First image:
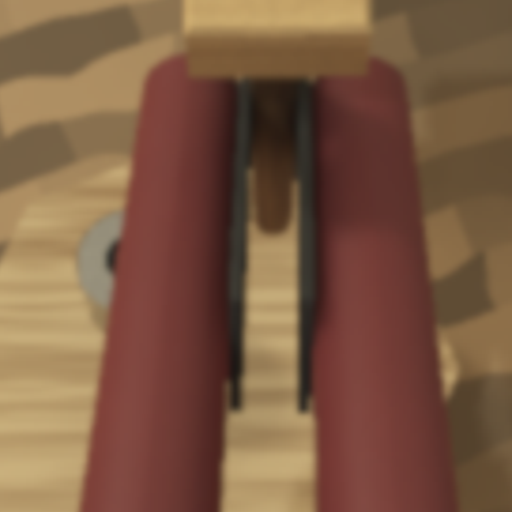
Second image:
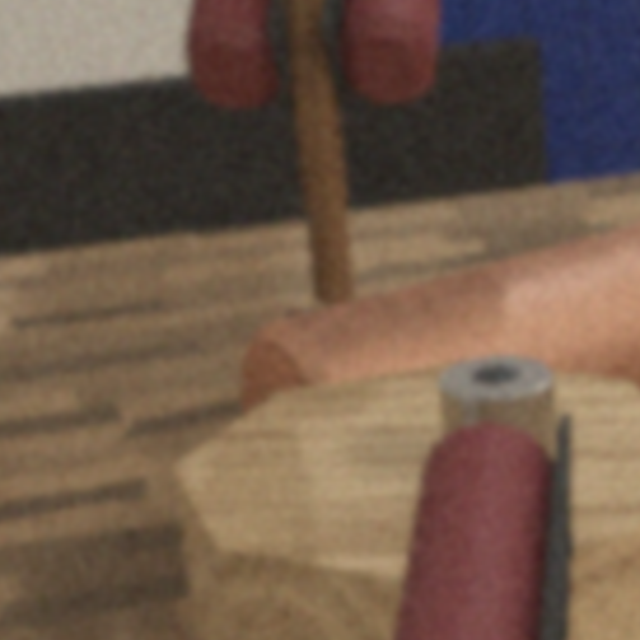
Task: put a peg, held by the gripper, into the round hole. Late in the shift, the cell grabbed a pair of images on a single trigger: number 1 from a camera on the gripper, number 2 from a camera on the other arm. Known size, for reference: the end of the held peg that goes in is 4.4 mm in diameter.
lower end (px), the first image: (273,217)
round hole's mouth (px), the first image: (129,258)
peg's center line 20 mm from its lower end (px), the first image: (274,140)
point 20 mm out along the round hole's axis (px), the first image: (113,190)
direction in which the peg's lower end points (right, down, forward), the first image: [0.02, 0.43, 0.90]
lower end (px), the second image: (334,298)
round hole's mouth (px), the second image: (495,374)
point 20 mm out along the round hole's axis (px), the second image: (484,197)
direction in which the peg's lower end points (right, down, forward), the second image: [0.05, 0.90, 0.44]
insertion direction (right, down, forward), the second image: [0.05, 0.90, 0.44]
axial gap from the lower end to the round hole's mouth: 9.9 mm
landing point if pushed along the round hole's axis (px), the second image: (343,383)
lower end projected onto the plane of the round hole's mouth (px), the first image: (272,249)

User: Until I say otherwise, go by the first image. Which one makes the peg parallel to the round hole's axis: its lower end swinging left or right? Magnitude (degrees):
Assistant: 0°

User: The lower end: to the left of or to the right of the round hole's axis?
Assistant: right
